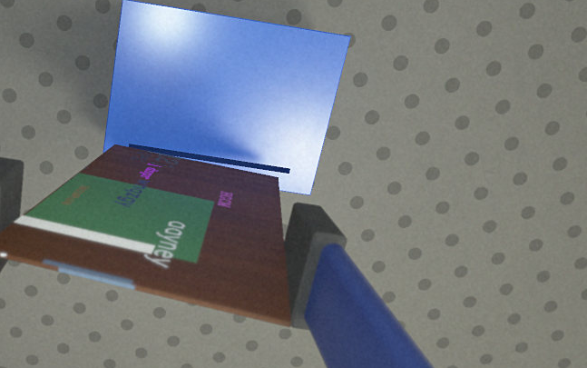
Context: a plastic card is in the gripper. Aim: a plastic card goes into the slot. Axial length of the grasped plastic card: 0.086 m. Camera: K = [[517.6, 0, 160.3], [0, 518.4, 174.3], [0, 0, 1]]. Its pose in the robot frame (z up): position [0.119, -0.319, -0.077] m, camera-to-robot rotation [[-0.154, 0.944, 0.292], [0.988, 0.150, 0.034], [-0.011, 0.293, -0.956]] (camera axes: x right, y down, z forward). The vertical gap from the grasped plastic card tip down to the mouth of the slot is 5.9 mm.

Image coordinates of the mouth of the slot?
[209, 158]
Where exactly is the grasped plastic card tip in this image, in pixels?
[194, 161]
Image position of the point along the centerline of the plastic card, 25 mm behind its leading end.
[183, 183]
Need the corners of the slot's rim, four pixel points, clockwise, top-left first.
[130, 143], [289, 168], [287, 173], [129, 149]
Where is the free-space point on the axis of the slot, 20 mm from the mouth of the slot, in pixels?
[214, 176]
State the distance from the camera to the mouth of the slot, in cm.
17.4 cm
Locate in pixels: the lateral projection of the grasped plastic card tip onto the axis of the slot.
[211, 163]
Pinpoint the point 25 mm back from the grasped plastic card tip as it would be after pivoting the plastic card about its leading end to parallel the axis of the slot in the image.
[199, 185]
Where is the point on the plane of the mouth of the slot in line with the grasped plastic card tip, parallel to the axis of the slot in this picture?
[193, 156]
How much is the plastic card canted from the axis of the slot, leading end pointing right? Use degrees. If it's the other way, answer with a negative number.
10
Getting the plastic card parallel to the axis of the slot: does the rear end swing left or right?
right
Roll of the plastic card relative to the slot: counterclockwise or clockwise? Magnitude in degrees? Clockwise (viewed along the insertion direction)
0 deg
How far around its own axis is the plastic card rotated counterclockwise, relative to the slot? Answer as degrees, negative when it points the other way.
0
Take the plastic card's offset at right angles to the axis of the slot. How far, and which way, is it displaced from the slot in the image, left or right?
5.0 mm left
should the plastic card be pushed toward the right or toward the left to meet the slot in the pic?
toward the right
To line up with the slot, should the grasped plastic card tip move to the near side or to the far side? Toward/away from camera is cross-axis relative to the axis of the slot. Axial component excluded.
far side
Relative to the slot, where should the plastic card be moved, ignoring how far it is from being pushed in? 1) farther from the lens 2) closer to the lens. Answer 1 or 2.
1
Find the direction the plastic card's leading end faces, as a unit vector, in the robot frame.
[-0.01, 0.18, -0.98]
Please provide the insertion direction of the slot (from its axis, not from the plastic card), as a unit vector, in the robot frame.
[0.00, 0.00, -1.00]
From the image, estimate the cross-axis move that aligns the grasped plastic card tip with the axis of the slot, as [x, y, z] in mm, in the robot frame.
[-0.1, 5.4, 0.0]
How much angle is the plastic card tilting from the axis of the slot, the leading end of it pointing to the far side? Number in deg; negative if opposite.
4
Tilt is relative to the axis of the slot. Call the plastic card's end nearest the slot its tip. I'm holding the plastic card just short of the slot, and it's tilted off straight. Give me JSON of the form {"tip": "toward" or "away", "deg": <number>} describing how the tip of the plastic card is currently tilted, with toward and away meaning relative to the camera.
{"tip": "away", "deg": 4}
